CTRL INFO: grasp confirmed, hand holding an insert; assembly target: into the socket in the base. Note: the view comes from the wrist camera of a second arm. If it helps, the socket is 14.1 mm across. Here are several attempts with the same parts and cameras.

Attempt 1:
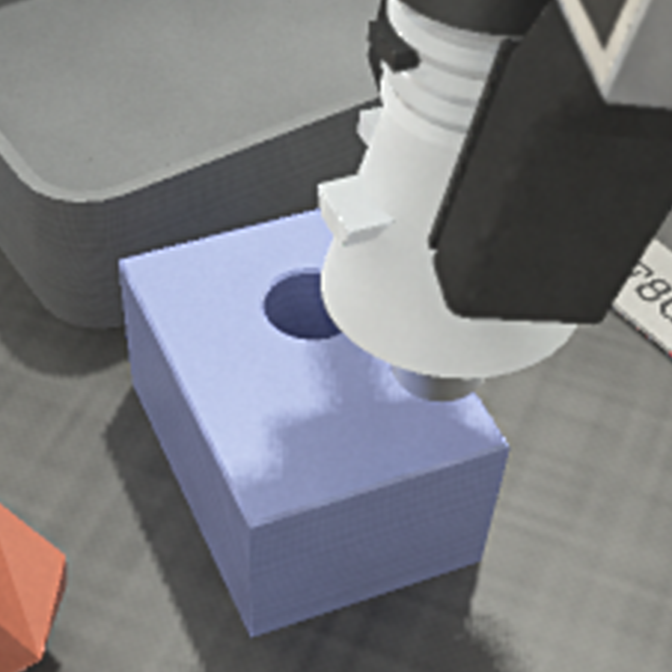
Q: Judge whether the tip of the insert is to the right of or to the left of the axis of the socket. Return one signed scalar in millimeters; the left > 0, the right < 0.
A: -18.1

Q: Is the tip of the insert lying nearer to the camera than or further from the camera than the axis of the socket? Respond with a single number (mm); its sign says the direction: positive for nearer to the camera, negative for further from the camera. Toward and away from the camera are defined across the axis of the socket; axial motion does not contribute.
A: 22.6

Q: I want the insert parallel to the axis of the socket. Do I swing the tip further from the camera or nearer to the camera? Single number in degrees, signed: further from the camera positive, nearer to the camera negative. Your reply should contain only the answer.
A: 1.3

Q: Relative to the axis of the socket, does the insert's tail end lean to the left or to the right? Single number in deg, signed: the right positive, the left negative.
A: -0.2
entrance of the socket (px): [311, 303]
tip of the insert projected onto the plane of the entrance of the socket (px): [428, 430]

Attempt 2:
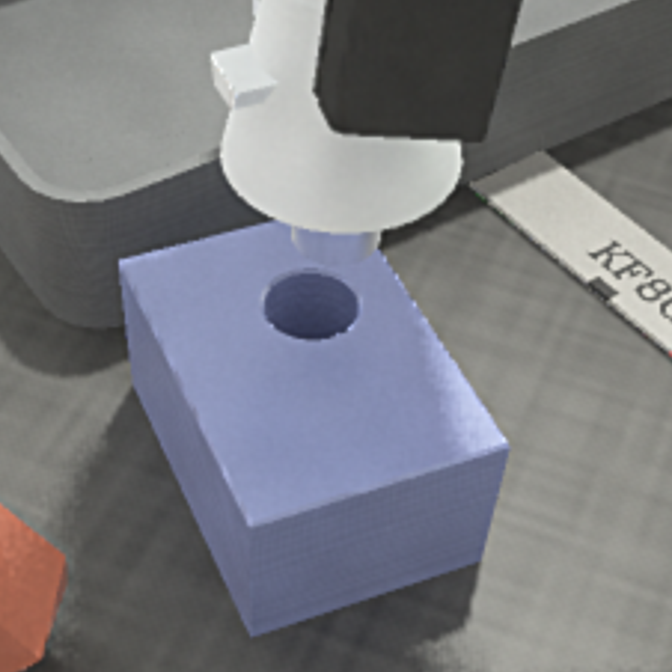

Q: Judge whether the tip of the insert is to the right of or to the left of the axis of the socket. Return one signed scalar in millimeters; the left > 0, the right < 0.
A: -2.9

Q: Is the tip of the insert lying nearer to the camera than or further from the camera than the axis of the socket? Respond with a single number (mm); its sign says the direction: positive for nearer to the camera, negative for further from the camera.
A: -0.3

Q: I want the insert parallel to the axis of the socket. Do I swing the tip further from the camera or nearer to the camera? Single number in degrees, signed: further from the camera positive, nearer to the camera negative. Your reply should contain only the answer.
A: 0.0

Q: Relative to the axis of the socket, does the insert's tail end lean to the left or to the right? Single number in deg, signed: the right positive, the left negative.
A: 0.0
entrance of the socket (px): [311, 303]
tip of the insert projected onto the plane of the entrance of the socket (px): [331, 302]

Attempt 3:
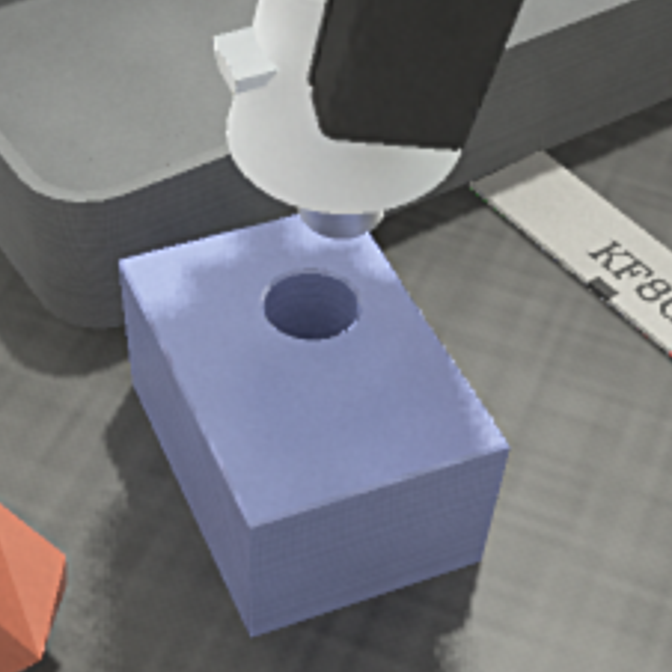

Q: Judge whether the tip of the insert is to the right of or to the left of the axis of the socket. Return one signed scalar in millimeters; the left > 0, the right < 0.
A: -3.4

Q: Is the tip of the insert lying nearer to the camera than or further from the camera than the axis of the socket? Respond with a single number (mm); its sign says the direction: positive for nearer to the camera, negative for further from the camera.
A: -6.7

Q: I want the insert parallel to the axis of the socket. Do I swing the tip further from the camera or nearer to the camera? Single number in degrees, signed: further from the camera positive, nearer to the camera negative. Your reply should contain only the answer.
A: -4.2

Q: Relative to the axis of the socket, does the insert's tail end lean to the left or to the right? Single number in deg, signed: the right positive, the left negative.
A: -0.9
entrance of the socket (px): [311, 303]
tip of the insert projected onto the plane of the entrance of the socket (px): [336, 273]

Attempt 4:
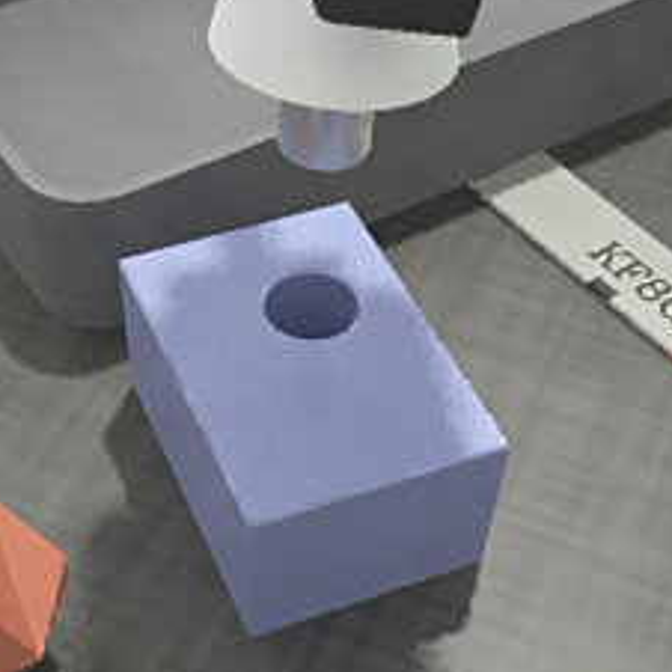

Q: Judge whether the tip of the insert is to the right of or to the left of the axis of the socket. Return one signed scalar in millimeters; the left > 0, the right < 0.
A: -0.5

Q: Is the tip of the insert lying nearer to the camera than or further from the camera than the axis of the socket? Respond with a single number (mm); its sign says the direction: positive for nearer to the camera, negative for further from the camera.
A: -4.0

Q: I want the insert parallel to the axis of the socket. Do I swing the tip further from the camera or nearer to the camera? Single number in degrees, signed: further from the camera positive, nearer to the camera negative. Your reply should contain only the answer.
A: 6.0

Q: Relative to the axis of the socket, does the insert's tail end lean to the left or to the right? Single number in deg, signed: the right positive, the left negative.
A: 3.5
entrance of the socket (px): [311, 303]
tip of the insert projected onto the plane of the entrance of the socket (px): [315, 284]

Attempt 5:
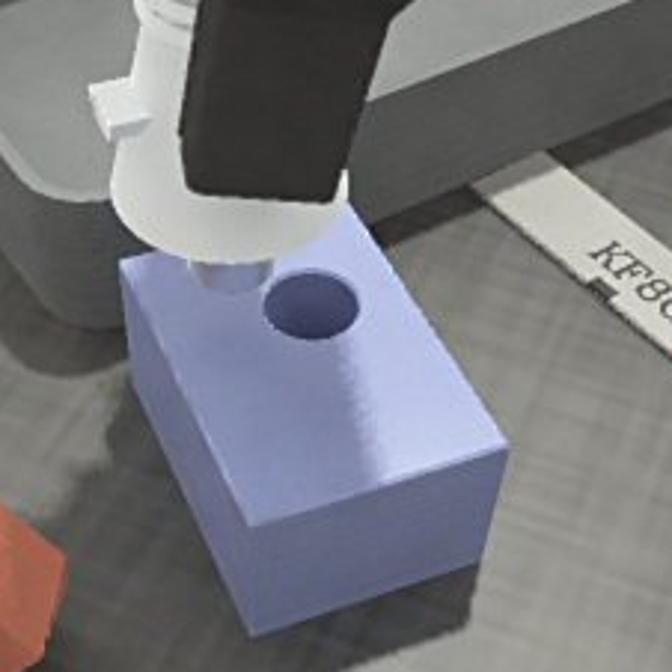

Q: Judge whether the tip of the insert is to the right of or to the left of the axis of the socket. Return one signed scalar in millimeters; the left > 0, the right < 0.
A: 11.5

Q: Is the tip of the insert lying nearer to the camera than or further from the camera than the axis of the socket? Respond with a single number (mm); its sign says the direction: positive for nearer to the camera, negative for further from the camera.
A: 1.3

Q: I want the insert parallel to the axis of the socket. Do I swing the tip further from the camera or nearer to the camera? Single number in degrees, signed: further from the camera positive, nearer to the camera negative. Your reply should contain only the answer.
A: 0.0

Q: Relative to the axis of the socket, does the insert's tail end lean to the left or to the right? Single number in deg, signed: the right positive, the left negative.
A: 0.0
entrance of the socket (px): [311, 303]
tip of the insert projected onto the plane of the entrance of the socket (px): [232, 308]

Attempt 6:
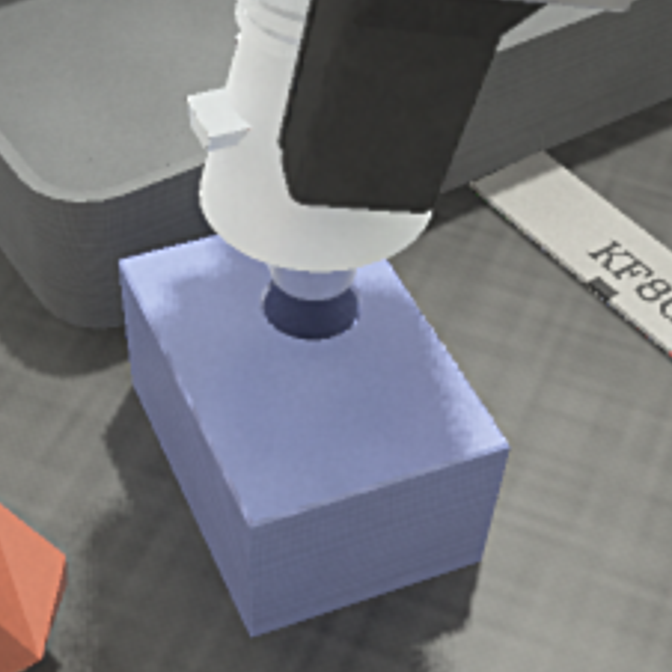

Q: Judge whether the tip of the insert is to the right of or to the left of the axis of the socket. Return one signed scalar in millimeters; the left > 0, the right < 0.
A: 0.0

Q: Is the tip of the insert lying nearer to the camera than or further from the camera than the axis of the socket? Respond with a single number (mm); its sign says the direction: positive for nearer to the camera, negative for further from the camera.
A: 0.0

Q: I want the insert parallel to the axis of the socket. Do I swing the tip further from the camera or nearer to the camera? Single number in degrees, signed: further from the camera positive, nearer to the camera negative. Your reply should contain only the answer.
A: 0.0

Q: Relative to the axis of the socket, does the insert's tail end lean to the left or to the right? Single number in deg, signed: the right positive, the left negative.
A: 0.0
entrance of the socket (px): [311, 303]
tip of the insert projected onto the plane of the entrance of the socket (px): [311, 303]

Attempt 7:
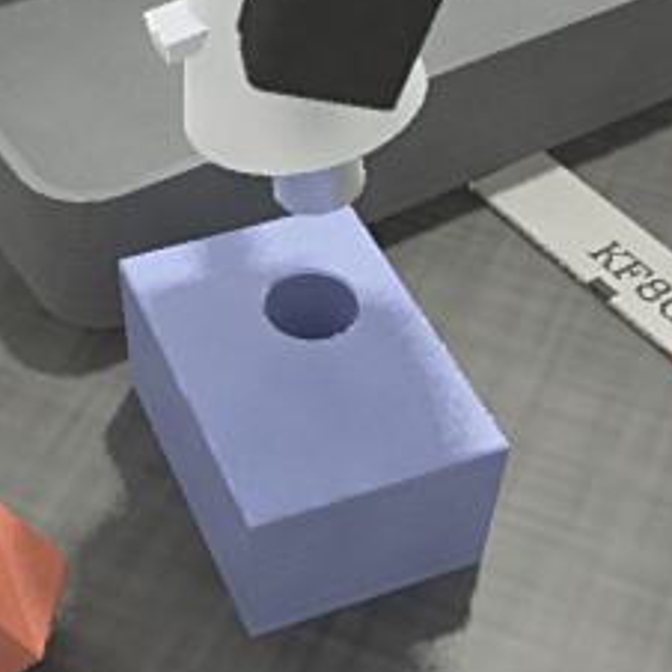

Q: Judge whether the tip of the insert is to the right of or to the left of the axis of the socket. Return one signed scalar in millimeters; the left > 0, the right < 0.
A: -0.4

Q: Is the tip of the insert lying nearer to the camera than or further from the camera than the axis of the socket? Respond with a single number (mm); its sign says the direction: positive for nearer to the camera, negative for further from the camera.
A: -2.9

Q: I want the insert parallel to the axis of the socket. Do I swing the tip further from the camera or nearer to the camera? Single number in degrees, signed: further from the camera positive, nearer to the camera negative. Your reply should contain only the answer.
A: 1.3

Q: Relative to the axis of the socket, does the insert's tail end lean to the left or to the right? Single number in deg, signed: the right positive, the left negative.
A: -11.1
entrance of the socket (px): [311, 303]
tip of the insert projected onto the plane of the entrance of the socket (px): [314, 289]

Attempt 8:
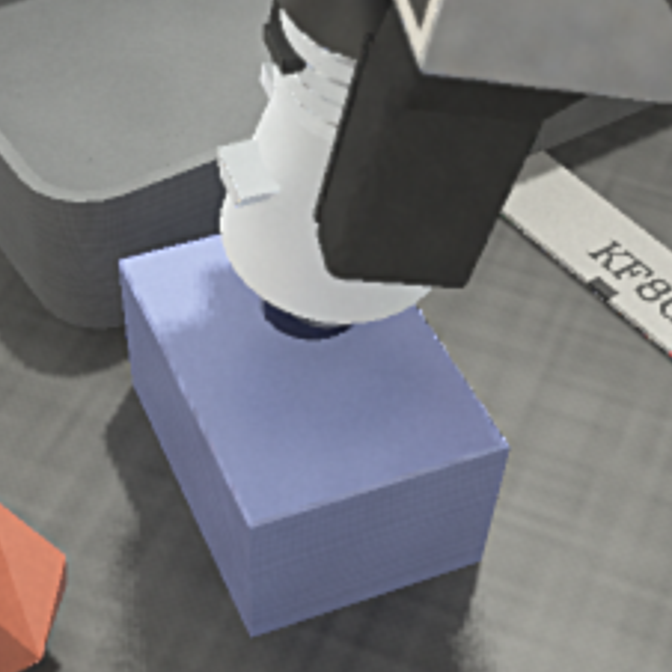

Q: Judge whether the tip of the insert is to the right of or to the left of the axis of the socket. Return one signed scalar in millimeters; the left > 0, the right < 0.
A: -1.6

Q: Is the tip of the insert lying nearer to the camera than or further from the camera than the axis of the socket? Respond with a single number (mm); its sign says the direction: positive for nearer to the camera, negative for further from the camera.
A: -0.4

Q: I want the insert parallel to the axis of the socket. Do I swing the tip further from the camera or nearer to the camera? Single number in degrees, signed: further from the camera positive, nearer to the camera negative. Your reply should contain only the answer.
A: -8.6

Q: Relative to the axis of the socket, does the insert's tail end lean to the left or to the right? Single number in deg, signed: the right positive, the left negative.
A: 4.8
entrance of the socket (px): [311, 303]
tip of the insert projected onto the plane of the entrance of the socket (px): [322, 302]
